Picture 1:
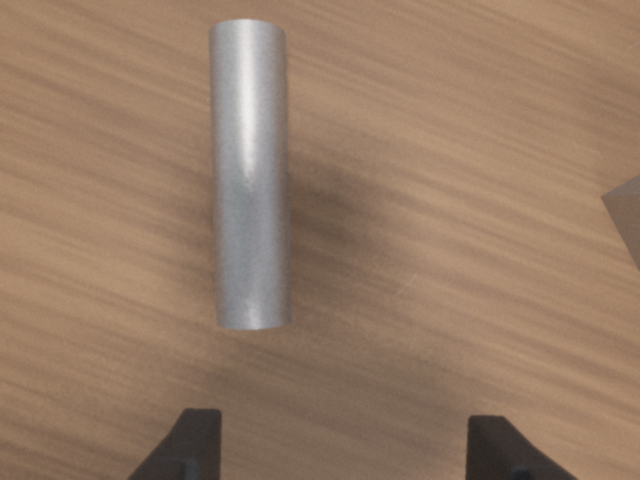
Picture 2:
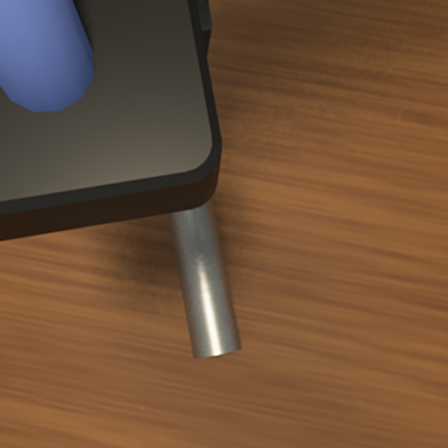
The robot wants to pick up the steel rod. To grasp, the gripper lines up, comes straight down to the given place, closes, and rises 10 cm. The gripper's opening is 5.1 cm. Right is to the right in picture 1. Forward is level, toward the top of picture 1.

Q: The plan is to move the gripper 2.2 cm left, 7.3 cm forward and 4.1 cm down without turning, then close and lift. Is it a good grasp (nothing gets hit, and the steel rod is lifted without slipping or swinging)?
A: Yes.

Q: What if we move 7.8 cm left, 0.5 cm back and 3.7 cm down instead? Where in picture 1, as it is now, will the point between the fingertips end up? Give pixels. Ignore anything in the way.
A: [54, 417]

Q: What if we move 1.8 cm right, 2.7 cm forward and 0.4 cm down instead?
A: [425, 327]
